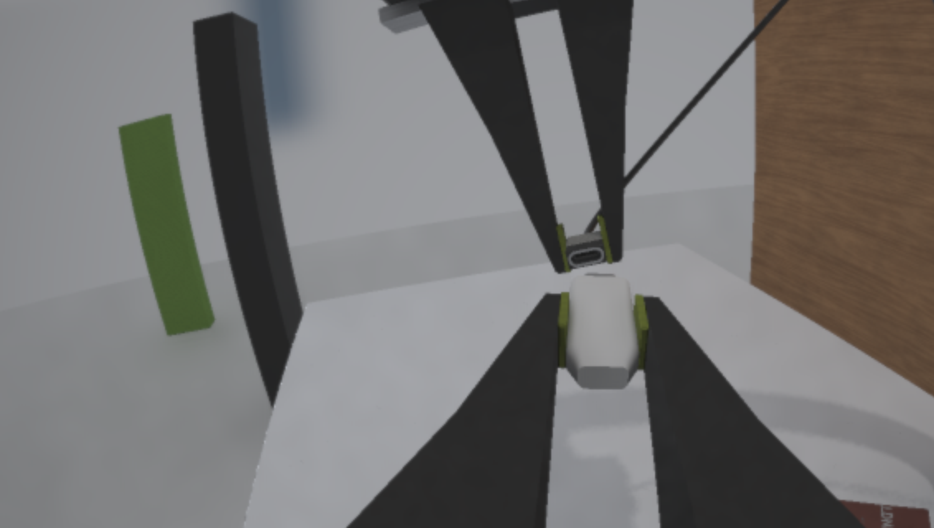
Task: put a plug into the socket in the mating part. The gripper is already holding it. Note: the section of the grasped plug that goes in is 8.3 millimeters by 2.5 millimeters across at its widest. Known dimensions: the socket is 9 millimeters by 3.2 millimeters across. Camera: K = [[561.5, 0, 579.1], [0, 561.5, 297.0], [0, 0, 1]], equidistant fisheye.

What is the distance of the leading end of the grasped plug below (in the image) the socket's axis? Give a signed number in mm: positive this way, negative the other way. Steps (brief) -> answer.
Tip at x=599, y=277, socket at x=586, y=257
Gap along the axis ≈ 21.8 mm
Pushed straight in, it lands at x=596, y=259
Its miss has a component of 1.9 px down in the image
Scale that way ≈ 3.34 px/mm
Offset = 1.9 / 3.34 = 0.6 mm
=> 0.6
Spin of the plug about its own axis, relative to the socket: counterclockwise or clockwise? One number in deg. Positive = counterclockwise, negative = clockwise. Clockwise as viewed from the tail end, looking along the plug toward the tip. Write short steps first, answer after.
Across its tip, its midline runs from x=583, y=277 to x=615, y=278
Matched to the socket, that would run from x=583, y=280 to x=615, y=274
So it's rolled about 14° clockwise
=> -14
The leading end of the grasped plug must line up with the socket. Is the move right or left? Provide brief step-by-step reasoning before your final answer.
Tip at x=599, y=277, socket at x=586, y=257
Gap along the axis ≈ 21.8 mm
Pushed straight in, it lands at x=596, y=259
Its miss has a component of 10.2 px right
Scale that way ≈ 3.42 px/mm
Offset = 10.2 / 3.42 = 3.0 mm
=> left
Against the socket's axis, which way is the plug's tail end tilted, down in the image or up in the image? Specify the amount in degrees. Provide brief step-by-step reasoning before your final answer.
Tip at x=599, y=277
30 mm back along its center line: x=601, y=339
If it were straight, that would be at x=605, y=314
The difference has a component of 26.3 px down in the image
At about 4.59 px/mm, that's 26.3 / 4.59 = 5.7 mm
Its tail end leans asin(5.7 / 30) = 11° that way, so its tip points up in the image
=> 11° down
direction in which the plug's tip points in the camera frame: [0.02, -0.46, 0.89]
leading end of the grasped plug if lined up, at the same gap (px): x=587, y=275
